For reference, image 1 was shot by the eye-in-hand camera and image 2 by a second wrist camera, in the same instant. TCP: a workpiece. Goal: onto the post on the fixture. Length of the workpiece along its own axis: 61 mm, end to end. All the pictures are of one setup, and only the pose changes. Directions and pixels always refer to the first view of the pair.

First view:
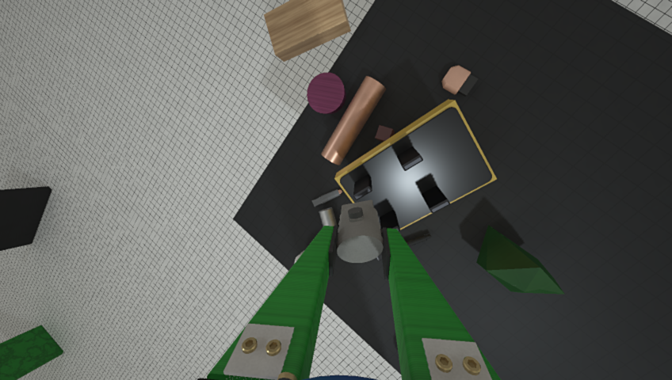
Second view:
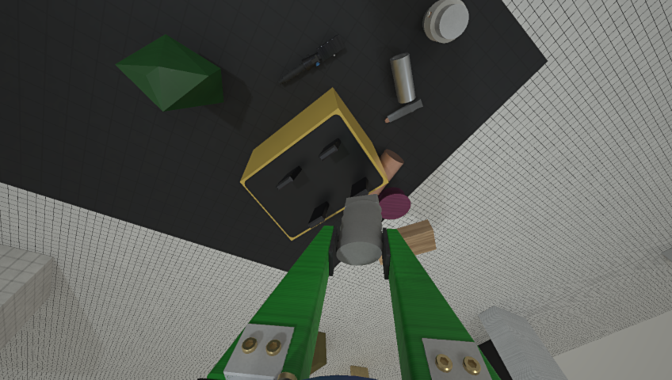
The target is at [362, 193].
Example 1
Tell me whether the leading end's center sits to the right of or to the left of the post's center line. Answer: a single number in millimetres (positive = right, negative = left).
-3.2
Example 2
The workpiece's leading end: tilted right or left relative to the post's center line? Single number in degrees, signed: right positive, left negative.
-2.0
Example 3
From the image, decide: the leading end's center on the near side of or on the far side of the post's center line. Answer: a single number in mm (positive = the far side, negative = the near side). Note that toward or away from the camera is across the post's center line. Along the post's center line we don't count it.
4.7
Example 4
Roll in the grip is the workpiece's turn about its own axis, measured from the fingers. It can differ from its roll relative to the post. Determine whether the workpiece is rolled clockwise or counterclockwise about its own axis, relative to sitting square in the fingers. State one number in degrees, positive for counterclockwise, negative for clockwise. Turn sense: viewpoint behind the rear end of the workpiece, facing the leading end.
12.3
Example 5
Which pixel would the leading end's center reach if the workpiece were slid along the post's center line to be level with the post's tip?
[358, 198]

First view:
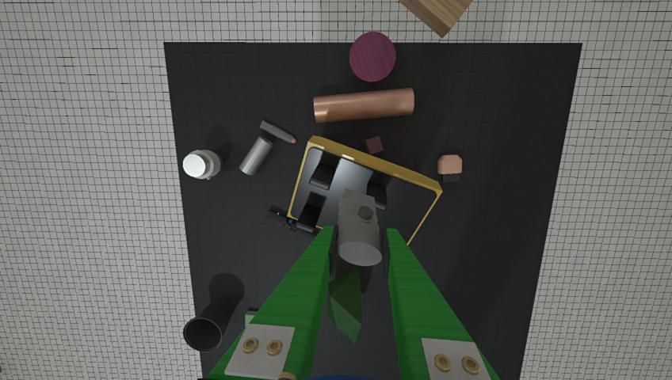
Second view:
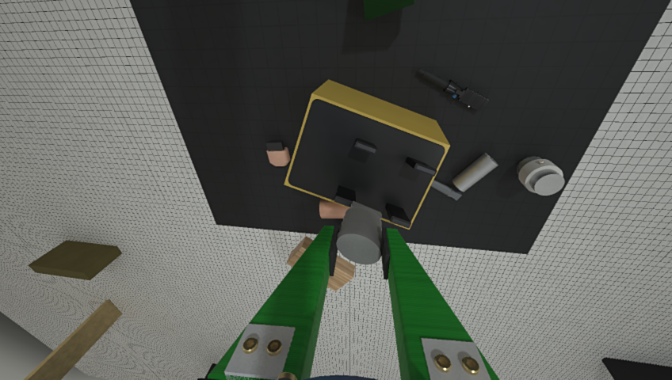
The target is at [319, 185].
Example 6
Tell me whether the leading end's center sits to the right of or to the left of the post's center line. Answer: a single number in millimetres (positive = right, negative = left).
32.5
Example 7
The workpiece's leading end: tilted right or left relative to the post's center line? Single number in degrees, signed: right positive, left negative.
-5.7
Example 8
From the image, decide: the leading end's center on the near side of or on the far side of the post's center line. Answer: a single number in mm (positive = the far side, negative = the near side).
0.8
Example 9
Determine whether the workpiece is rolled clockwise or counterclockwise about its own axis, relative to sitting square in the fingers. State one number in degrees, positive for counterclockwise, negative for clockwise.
-20.4
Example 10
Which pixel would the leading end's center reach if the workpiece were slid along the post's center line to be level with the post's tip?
[357, 196]

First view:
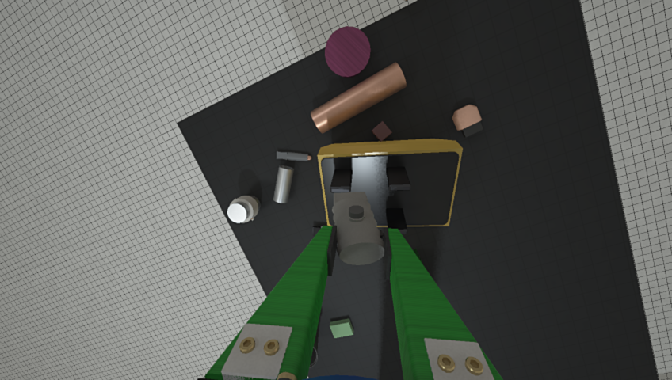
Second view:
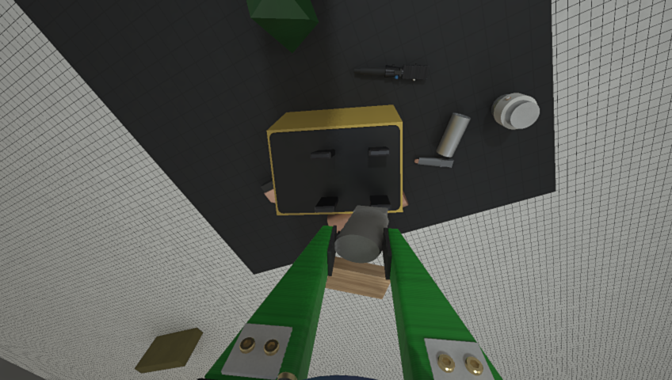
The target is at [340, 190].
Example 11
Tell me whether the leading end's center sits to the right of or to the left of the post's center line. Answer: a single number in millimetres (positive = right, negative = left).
8.3
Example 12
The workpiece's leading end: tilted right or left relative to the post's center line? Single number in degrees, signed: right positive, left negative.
-10.0
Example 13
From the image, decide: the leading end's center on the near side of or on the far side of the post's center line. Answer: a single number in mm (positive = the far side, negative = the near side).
-1.8
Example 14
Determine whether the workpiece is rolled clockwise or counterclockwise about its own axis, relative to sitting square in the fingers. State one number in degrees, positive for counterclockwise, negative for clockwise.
0.1
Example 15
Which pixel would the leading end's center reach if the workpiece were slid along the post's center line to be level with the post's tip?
[350, 189]

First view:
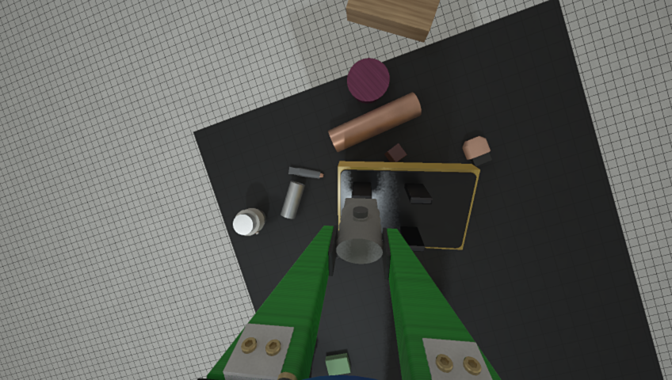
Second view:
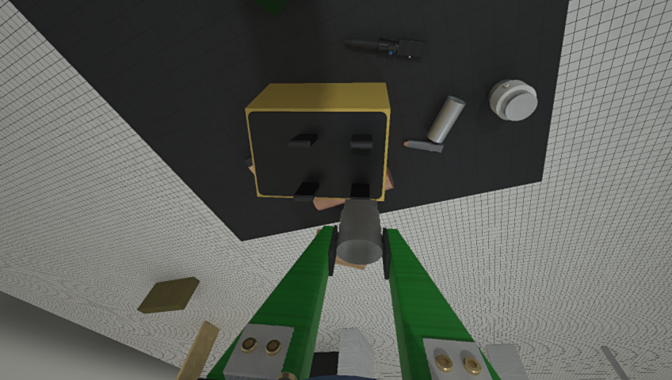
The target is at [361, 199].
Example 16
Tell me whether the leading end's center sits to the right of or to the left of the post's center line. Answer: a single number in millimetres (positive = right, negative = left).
-0.7
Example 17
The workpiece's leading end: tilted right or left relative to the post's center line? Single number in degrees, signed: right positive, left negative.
0.1
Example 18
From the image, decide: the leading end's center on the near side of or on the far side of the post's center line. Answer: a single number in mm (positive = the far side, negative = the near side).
0.2
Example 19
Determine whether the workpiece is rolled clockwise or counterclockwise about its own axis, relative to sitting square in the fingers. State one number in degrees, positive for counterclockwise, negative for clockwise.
0.0
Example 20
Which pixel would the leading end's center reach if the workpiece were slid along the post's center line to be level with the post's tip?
[360, 199]
